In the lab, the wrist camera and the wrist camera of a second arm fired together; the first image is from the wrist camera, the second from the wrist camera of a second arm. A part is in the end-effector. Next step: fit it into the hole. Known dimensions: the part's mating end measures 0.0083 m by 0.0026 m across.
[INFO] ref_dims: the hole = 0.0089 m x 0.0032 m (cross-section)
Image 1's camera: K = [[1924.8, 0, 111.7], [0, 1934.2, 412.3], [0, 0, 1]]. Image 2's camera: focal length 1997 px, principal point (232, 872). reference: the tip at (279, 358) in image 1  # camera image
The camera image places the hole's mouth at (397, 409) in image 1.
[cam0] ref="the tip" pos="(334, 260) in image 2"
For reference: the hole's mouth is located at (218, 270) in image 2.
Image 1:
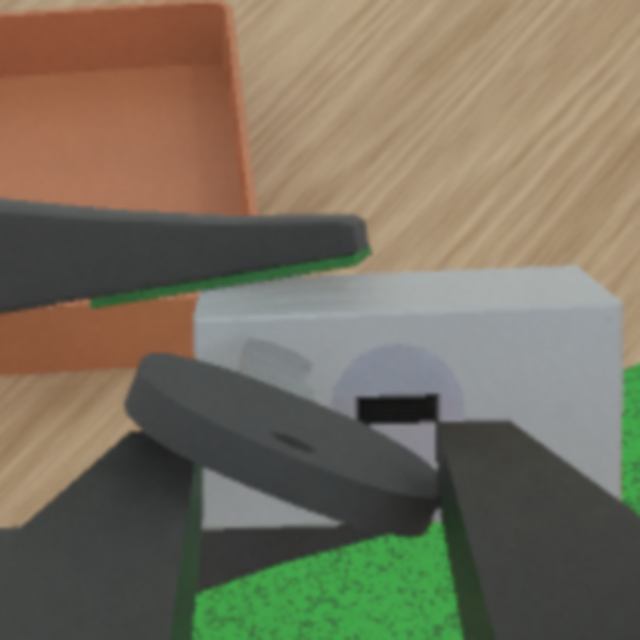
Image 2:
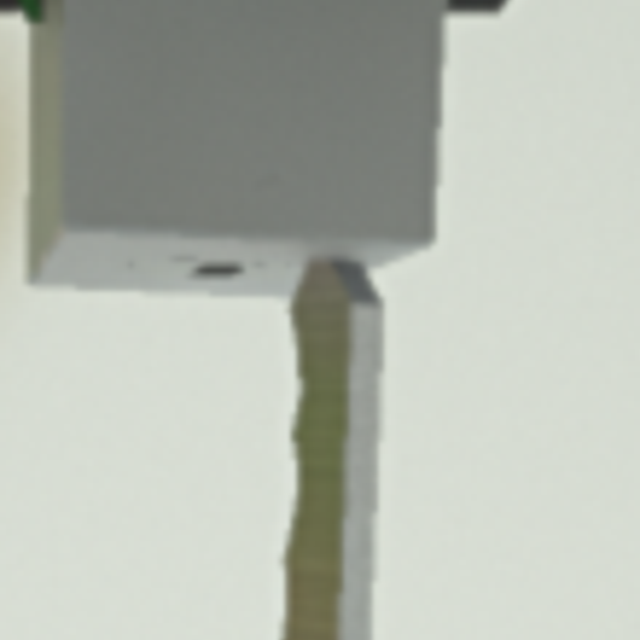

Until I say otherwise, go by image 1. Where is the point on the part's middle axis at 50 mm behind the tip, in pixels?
(284, 460)

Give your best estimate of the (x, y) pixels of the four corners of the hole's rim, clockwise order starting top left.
(355, 396), (438, 393), (439, 423), (356, 425)

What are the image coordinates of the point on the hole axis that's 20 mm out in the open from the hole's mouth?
(410, 450)

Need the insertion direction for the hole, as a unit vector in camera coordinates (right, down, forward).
[0.08, -0.20, 0.98]

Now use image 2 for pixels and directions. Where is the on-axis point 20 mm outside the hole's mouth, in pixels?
(210, 550)

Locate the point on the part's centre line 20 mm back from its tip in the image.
(323, 564)

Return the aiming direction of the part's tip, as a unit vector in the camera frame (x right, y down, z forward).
[0.03, -0.98, -0.21]

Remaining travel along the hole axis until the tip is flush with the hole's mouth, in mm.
0.2 mm

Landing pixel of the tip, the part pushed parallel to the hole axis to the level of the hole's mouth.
(334, 258)

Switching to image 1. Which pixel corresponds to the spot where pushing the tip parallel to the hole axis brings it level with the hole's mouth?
(279, 358)

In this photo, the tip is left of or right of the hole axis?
left

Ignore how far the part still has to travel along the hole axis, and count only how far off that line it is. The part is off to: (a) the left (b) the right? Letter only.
a

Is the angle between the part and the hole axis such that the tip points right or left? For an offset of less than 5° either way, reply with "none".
none

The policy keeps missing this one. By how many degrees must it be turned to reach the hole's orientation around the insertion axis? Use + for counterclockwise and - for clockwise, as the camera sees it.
24°

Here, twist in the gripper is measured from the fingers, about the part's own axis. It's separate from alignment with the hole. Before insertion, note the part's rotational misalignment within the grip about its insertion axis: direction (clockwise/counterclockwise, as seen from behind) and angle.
Clockwise, 24°

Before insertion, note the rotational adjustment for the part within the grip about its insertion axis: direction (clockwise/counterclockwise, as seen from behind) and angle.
Counterclockwise, 24°

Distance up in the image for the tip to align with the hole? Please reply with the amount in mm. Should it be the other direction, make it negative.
-5.4

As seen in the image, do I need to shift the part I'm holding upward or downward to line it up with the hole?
downward

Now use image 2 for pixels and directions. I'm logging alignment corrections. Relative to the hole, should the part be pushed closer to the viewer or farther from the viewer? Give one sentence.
It should be pushed farther from the viewer.

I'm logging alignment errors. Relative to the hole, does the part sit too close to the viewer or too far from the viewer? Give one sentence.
It sits too close to the viewer.
